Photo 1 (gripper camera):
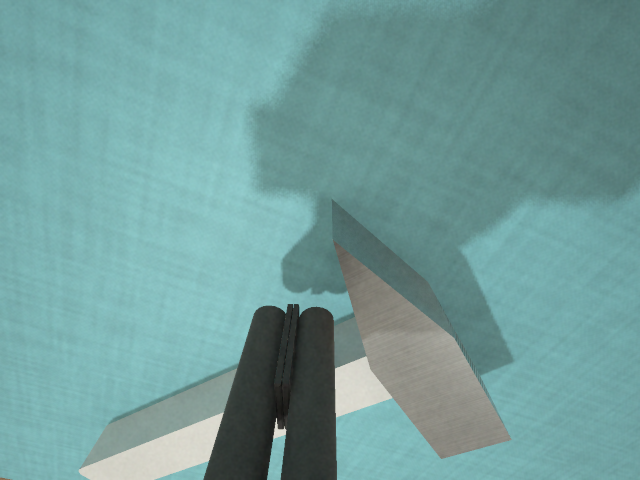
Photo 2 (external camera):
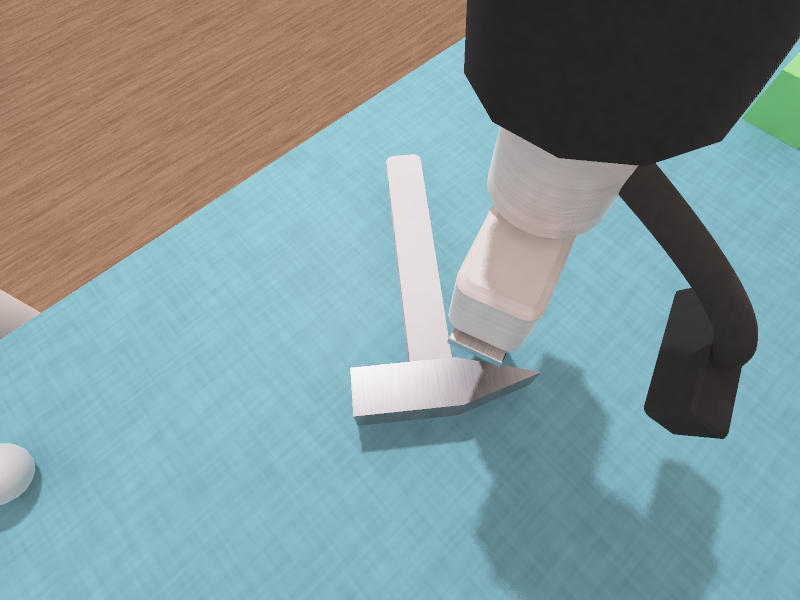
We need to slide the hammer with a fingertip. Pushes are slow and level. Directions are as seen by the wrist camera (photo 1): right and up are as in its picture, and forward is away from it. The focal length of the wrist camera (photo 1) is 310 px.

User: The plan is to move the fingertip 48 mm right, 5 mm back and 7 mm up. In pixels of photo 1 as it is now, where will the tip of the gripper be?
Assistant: (432, 309)

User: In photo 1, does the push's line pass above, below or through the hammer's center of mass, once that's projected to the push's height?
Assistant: Above it

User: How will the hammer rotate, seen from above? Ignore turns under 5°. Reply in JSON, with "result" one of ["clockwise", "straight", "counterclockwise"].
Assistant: {"result": "clockwise"}
